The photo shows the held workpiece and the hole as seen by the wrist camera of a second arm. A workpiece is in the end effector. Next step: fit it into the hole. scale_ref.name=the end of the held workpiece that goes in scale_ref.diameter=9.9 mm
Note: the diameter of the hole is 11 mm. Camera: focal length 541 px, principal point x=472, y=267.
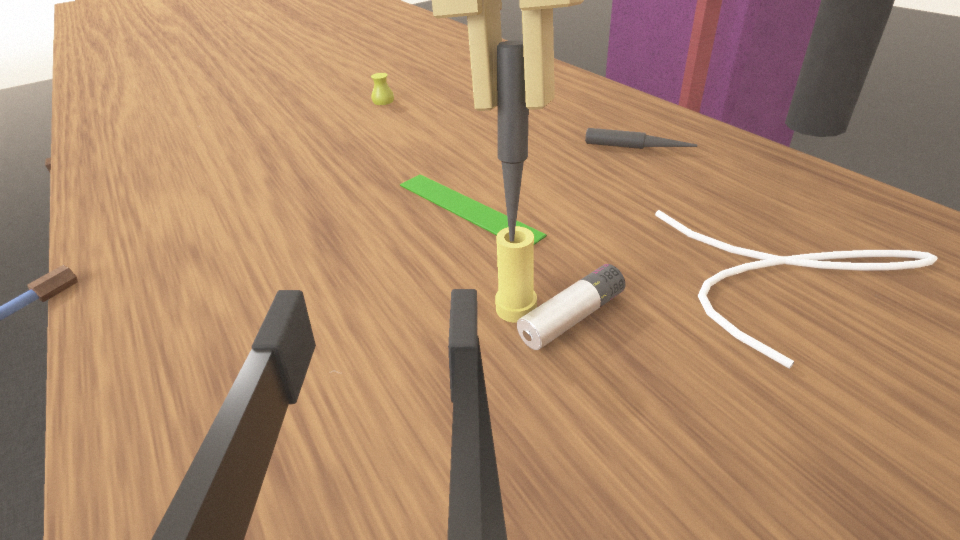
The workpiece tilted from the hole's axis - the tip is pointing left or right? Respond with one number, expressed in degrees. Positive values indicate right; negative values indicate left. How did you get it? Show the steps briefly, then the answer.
Tip at x=511, y=240
50 mm back along its center line: x=512, y=136
If it were straight, that would be at x=509, y=142
The difference has a component of 3.1 px right
At about 2.39 px/mm, that's 3.1 / 2.39 = 1.3 mm
Its top leans asin(1.3 / 50) = 1° that way, so its tip points left
Answer: -1
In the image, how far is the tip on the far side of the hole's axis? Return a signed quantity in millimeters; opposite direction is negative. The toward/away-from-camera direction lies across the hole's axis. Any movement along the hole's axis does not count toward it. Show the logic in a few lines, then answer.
Tip at x=511, y=240, hole at x=515, y=236
Gap along the axis ≈ 8.7 mm
Pushed straight in, it lands at x=512, y=255
Its miss has a component of 18.2 px to the near side
Scale that way ≈ 1.2 px/mm
Offset = 18.2 / 1.2 = 15.2 mm
Answer: -15.2
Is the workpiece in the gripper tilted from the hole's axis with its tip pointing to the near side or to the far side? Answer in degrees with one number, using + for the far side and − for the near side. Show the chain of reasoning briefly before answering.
Tip at x=511, y=240
50 mm back along its center line: x=512, y=136
If it were straight, that would be at x=509, y=142
The difference has a component of 7.3 px to the far side
At about 1.05 px/mm, that's 7.3 / 1.05 = 7.0 mm
Its top leans asin(7.0 / 50) = 8° that way, so its tip points to the near side
Answer: -8
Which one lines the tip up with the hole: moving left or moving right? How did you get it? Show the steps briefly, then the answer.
Tip at x=511, y=240, hole at x=515, y=236
Gap along the axis ≈ 8.7 mm
Pushed straight in, it lands at x=512, y=255
Its miss has a component of 3.3 px left
Scale that way ≈ 2.04 px/mm
Offset = 3.3 / 2.04 = 1.6 mm
Answer: Right
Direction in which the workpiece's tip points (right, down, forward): [0.03, 0.86, 0.51]
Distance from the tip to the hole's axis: 15.2 mm
